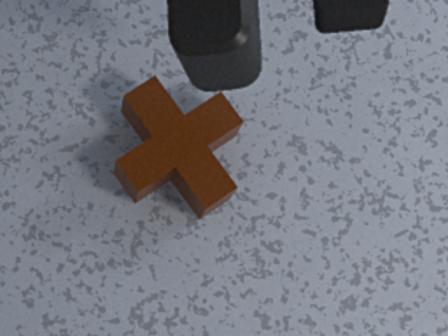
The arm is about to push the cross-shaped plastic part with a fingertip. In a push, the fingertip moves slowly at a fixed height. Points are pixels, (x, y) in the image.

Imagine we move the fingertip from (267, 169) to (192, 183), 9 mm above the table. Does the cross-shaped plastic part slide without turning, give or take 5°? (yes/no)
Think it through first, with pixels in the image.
In the image, it goes mostly left.
The center of mass is at (177, 148).
The push's line passes below the center of mass.
Pushing left, below the center of mass, turns it clockwise.
Answer: no
